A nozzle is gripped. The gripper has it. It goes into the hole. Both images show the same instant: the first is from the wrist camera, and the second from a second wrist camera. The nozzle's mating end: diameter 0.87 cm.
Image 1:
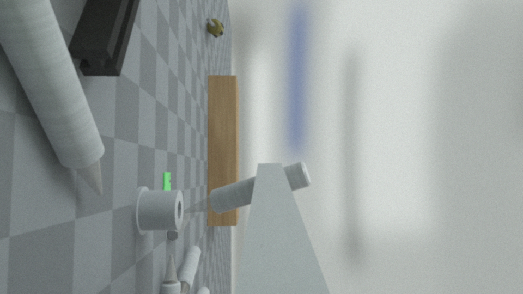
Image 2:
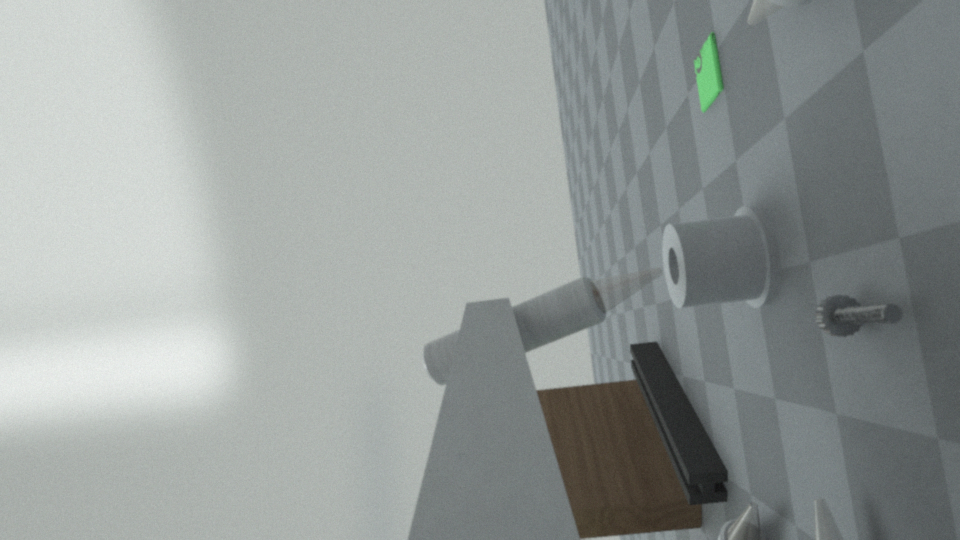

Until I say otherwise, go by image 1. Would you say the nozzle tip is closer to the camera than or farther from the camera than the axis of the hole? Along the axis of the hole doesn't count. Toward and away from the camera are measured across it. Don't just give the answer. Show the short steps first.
Image 1: tip at (184,211), hole at (179,210)
Image 2: tip at (662,270), hole at (673,266)
Let g be the gap along the axis, d the offset away from image 1's camera, and s the offset downward in image 1
s ≈ 0.8 mm
In image 1 it looks 2.8 mm out along the axis: 0.98 g + 0.2 d = 2.8
In image 2 it looks 0.7 mm across the axis (down is positive): -1.0 d + 0.02 s = 0.7
Solving: g = 3.0 mm, d = -0.7 mm
Final answer: Closer

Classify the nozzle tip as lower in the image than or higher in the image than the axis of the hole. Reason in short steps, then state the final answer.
Tip at (184,211), hole at (179,210)
Gap along the axis ≈ 3.0 mm
Pushed straight in, it lands at (179,211)
Its miss has a component of 1.7 px down in the image
Scale that way ≈ 1.97 px/mm
Offset = 1.7 / 1.97 = 0.9 mm
Final answer: Lower

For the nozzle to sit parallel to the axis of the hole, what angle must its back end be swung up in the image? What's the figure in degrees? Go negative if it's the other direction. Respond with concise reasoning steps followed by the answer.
Tip at (184,211)
50 mm back along its center line: (275,183)
If it were straight, that would be at (281,210)
The difference has a component of 26.6 px up in the image
At about 2.01 px/mm, that's 26.6 / 2.01 = 13.2 mm
Its back end leans asin(13.2 / 50) = 15° that way, so its tip points down in the image
Final answer: -15

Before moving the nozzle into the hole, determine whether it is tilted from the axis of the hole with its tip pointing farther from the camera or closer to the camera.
Farther
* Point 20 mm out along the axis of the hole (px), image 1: (218,209)
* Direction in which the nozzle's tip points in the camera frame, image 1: [-0.93, 0.32, 0.20]
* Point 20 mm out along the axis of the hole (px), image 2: (590,275)
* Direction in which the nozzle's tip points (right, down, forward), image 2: [0.86, -0.39, -0.32]
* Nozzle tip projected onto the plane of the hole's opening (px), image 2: (674,269)

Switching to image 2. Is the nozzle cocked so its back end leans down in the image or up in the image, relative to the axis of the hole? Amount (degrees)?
Down, 16°

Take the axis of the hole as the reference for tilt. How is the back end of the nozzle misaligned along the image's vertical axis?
Tilted down

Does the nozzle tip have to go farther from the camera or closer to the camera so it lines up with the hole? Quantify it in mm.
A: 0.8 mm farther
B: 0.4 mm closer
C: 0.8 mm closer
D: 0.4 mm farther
A

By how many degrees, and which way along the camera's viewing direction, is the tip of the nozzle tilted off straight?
16° toward the camera
